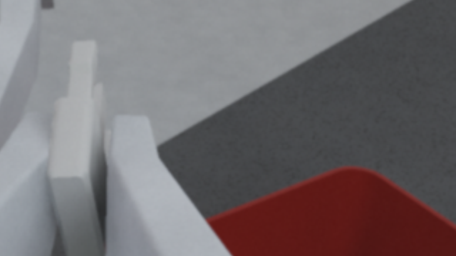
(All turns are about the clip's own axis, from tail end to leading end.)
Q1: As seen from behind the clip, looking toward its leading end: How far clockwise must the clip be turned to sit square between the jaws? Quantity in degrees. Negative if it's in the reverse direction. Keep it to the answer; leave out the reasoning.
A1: 7

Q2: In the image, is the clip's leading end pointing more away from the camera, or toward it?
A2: away
